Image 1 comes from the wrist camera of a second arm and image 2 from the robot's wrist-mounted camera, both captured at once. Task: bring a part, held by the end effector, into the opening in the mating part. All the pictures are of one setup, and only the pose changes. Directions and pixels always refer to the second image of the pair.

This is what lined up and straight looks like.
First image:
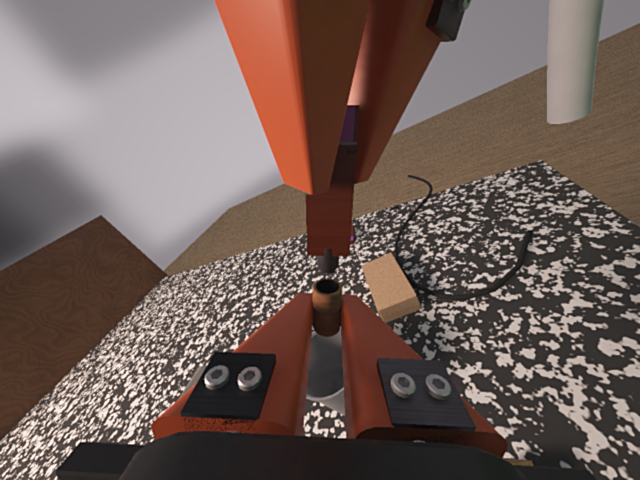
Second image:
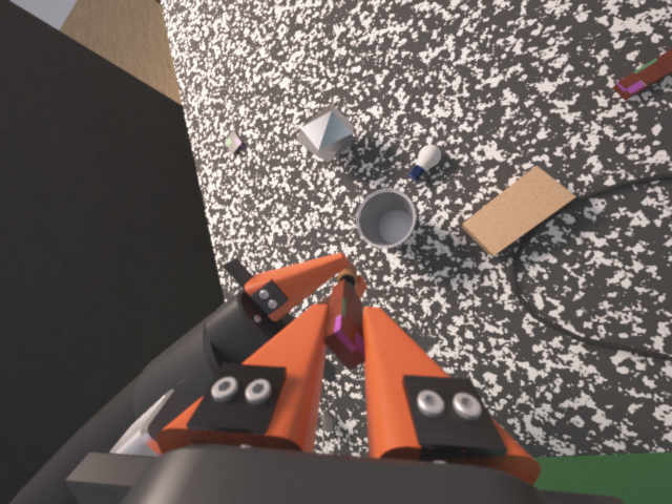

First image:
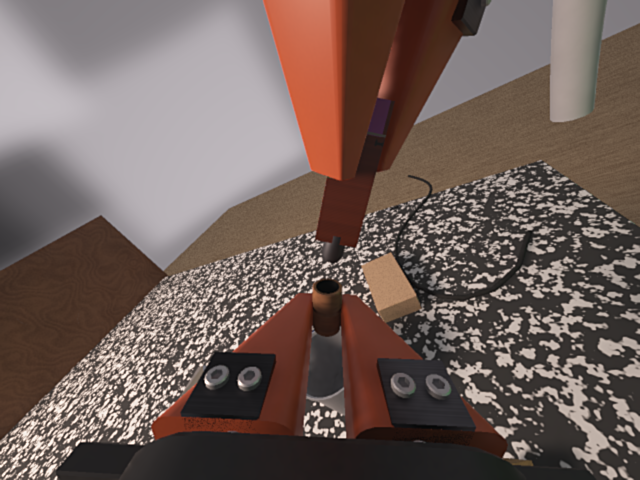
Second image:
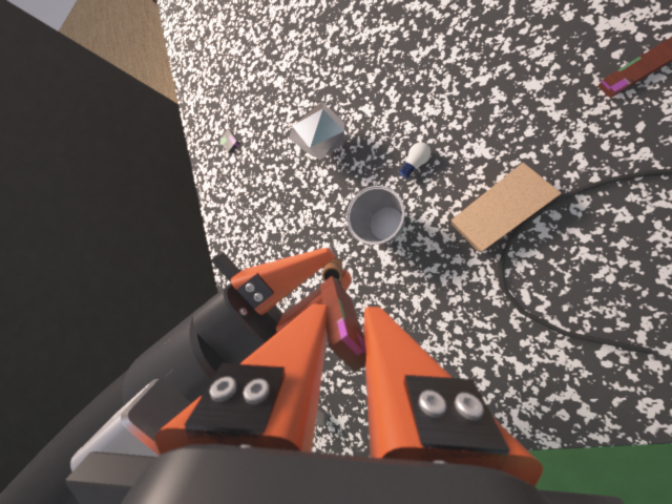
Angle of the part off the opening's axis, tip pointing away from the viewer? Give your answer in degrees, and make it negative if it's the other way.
-3

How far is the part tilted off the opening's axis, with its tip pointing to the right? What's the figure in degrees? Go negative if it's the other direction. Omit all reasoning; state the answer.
-11
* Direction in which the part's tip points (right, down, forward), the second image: [-0.12, -0.33, 0.94]

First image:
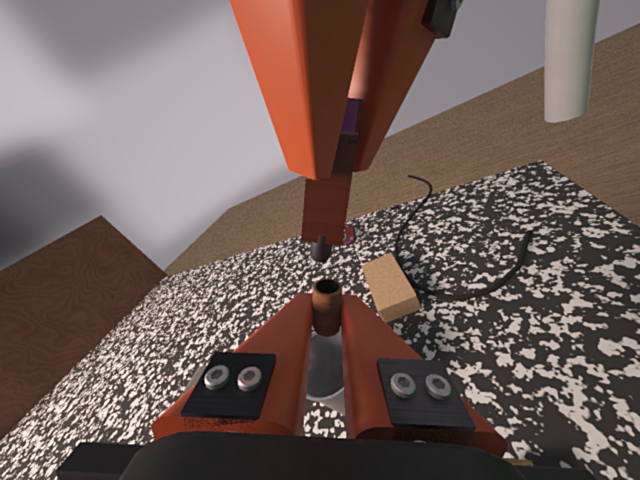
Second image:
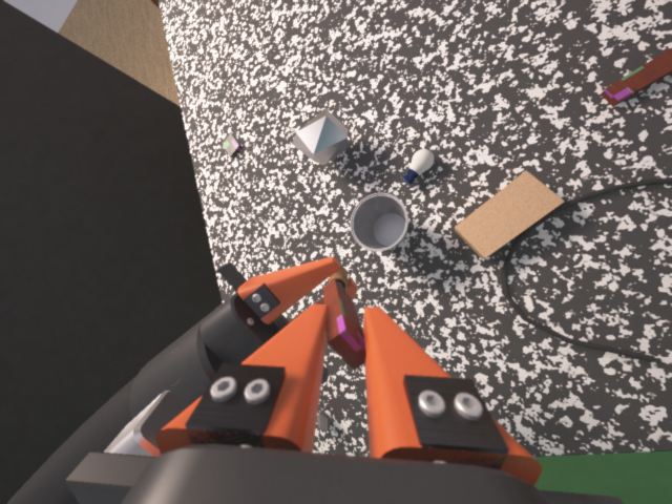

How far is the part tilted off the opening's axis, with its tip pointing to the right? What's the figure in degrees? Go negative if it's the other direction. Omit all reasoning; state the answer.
-8
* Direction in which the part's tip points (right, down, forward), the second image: [-0.08, -0.26, 0.96]
